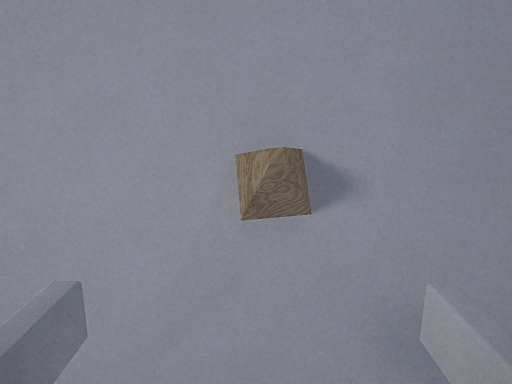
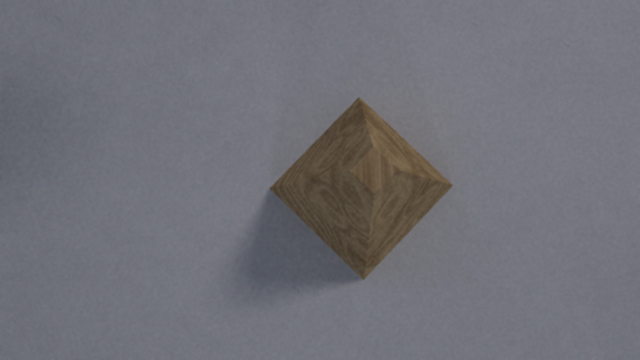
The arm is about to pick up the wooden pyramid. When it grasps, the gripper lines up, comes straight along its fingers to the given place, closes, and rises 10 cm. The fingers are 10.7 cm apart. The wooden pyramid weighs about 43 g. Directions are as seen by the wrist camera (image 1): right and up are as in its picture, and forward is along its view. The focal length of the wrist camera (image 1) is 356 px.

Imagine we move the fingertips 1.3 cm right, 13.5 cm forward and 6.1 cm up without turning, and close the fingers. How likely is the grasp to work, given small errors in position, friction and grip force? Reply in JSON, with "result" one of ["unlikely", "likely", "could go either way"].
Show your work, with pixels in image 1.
Open fingertips: [197, 157] and [350, 158]
Their height above the table: 3.6 cm
Way in: clear.
The fingers overlap it by 2.6 cm from their tips.
Width at the pads: 2.9 cm
Once gripped, the pads press on it about 20° from head-on.
Weight: about 43 g
Center of mass: [273, 176]
The pads can hold that.
Answer: {"result": "likely"}

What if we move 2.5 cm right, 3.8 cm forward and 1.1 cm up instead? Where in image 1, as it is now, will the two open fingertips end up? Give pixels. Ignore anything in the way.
[188, 252] and [438, 254]

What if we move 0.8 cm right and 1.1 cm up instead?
[110, 273] and [444, 275]
